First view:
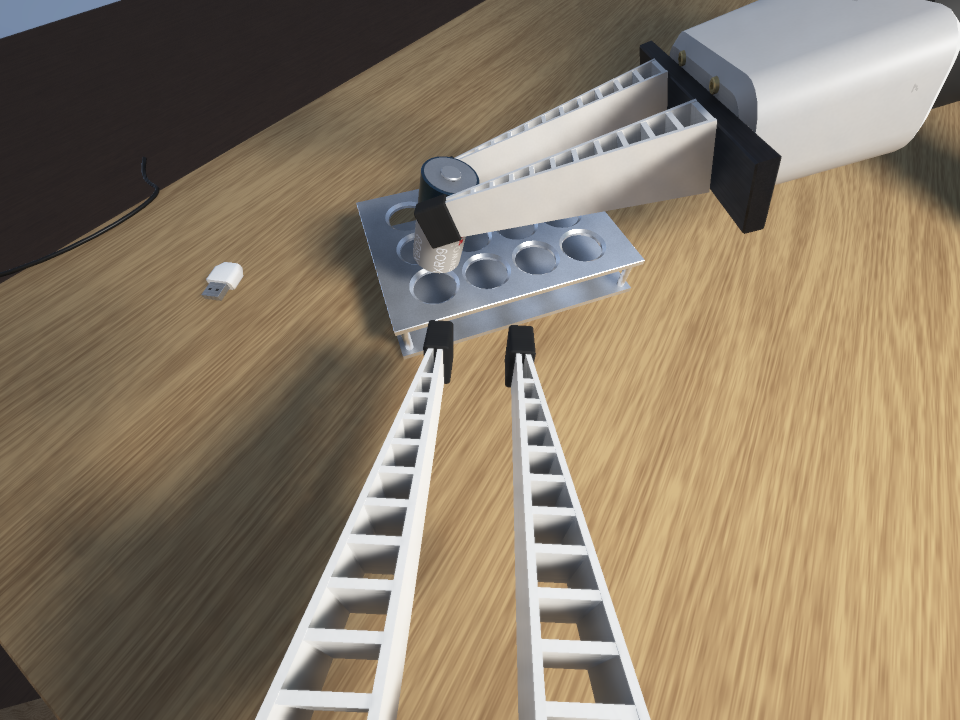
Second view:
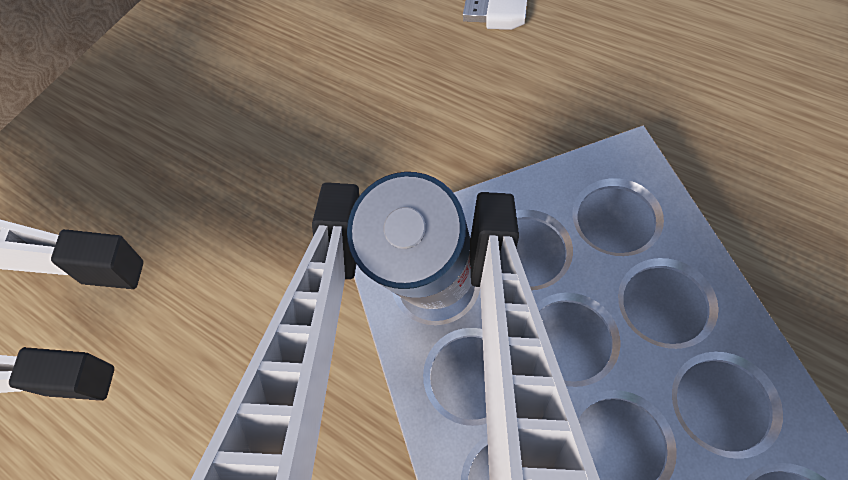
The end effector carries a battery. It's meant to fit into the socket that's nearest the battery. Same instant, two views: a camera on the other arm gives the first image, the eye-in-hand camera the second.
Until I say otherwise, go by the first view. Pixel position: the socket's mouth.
[434, 284]

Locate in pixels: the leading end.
[436, 255]

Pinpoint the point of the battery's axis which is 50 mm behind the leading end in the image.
[450, 174]

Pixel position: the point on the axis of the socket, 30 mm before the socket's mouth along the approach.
[428, 246]

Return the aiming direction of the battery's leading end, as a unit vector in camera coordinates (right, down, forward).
[-0.24, 0.47, 0.85]

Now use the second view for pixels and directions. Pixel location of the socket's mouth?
[435, 281]

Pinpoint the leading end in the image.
[432, 266]

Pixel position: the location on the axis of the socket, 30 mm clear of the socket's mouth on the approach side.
[427, 244]

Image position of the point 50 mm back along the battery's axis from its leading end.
[405, 228]

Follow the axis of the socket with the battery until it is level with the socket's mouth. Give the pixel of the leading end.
[438, 291]

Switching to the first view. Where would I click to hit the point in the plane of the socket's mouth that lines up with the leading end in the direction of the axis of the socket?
[440, 283]

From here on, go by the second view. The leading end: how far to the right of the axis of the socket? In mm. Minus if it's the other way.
0

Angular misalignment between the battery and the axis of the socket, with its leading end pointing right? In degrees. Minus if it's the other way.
5

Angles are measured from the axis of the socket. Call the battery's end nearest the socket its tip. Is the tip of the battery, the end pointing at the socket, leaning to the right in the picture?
Yes

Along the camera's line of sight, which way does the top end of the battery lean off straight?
Toward the camera

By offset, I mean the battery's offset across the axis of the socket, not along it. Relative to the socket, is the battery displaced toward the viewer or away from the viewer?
Toward the viewer

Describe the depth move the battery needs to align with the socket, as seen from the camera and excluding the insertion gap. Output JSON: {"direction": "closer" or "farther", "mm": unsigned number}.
{"direction": "farther", "mm": 4}
